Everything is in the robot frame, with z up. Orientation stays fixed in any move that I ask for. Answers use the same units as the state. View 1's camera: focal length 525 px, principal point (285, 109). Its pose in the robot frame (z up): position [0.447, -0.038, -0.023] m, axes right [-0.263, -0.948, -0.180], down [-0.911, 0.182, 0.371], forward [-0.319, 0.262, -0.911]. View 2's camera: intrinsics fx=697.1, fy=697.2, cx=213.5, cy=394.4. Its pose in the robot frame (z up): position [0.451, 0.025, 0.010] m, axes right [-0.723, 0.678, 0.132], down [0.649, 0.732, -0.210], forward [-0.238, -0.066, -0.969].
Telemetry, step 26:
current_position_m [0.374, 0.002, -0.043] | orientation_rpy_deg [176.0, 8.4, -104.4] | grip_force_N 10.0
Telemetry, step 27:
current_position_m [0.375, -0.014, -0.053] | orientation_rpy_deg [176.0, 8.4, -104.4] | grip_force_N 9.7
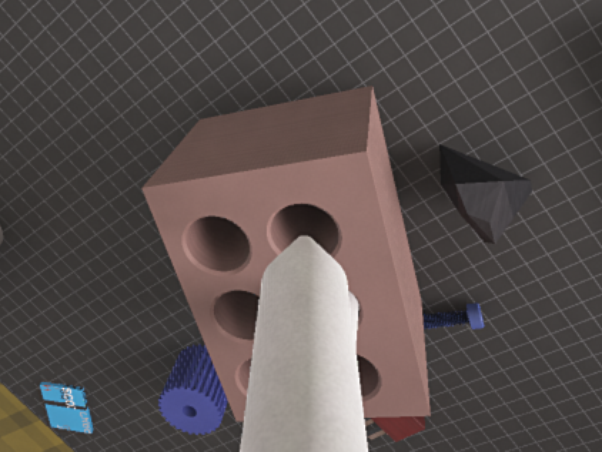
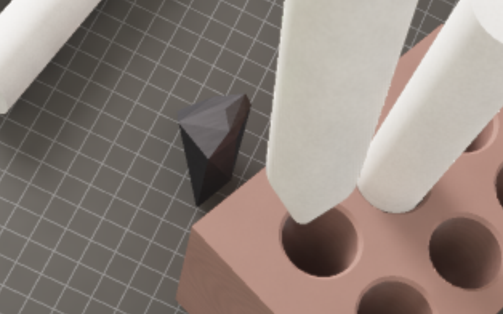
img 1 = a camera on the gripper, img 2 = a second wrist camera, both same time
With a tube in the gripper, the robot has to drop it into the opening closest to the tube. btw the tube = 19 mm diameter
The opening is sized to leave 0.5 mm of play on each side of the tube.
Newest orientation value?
[176.0, 8.4, -104.4]
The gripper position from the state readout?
[0.375, -0.014, -0.053]
